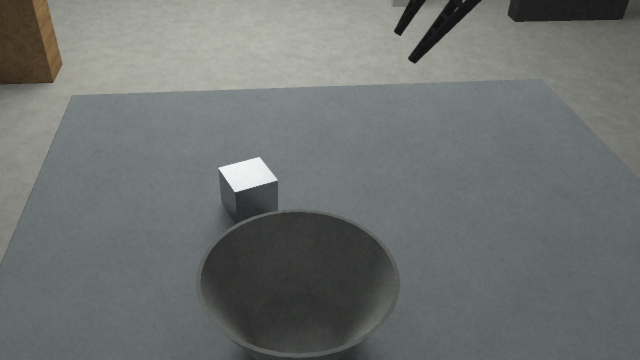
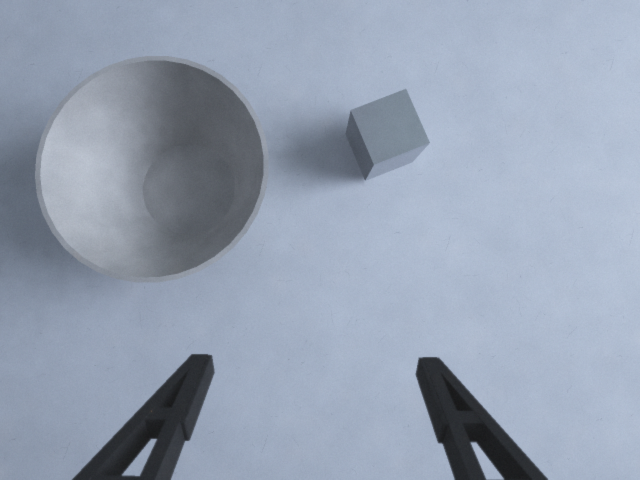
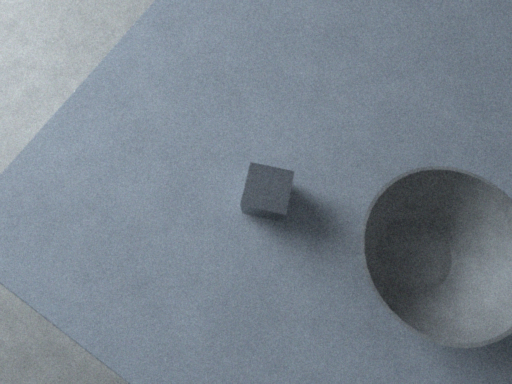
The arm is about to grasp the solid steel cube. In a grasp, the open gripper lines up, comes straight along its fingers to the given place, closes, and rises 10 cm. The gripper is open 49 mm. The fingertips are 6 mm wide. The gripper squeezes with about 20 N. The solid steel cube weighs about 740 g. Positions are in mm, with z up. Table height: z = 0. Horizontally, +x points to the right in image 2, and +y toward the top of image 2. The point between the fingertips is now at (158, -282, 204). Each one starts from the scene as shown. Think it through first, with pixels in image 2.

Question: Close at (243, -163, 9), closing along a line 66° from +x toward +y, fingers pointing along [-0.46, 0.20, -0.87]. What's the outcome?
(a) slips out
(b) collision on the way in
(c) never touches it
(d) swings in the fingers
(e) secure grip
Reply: Open fingertips: (403, 182) and (425, 131)
Their height above the table: 9 mm
Way in: clear.
The fingers overlap it by 7 mm from their tips.
They meet a corner or a slope.
That's too steep for friction to hold.
Answer: a

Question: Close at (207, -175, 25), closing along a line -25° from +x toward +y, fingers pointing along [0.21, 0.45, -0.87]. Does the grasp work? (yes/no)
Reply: Open fingertips: (348, 152) and (403, 177)
Their height above the table: 25 mm
Way in: clear.
The fingers overlap it by 21 mm from their tips.
They meet a corner or a slope.
That's too steep for friction to hold.
Answer: no
